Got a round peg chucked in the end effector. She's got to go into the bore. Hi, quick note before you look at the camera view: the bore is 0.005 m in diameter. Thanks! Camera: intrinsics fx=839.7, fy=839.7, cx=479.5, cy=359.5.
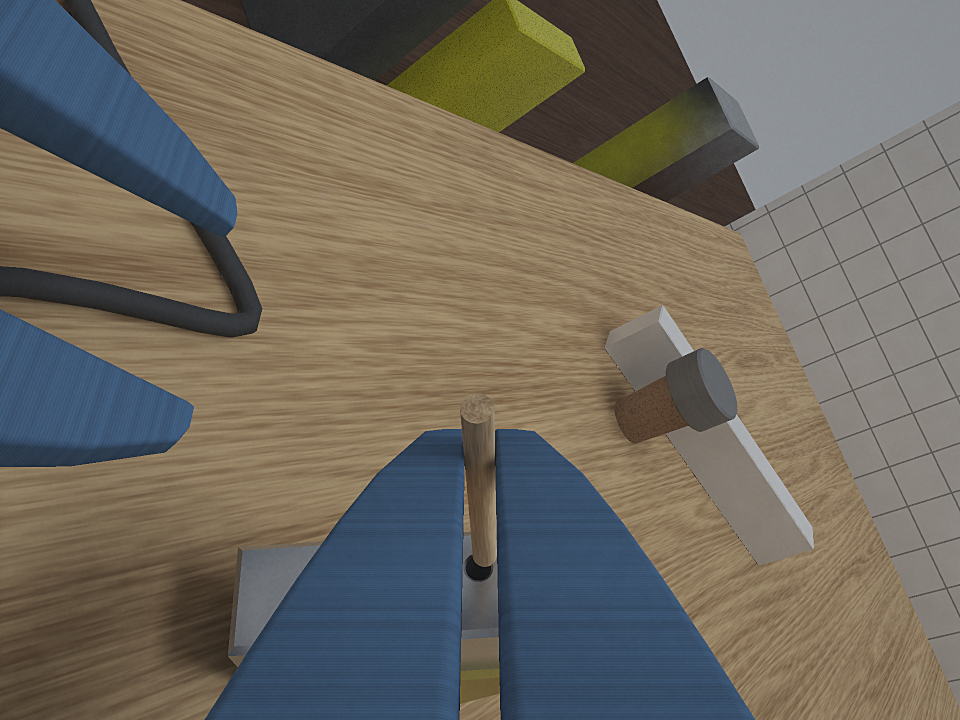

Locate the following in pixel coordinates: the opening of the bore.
(478, 567)
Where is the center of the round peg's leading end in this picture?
(484, 555)
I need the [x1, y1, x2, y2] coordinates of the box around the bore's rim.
[465, 555, 491, 579]
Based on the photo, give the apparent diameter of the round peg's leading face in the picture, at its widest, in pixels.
24
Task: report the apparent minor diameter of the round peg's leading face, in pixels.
23
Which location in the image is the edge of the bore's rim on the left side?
(465, 567)
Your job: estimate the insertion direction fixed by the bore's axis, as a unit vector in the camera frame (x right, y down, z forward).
[0.00, 0.56, 0.83]
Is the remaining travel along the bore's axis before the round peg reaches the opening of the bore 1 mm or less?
yes
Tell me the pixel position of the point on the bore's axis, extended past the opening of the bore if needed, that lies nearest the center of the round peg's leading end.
(478, 567)
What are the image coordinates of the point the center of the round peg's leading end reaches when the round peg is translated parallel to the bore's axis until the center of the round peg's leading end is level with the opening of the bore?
(484, 555)
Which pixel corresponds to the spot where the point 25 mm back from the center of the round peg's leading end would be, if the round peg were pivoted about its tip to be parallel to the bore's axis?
(485, 501)
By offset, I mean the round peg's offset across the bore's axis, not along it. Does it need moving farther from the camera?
No.
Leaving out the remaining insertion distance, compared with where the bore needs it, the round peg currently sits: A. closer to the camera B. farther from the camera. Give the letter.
B
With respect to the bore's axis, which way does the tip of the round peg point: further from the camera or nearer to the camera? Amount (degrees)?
1 degree further
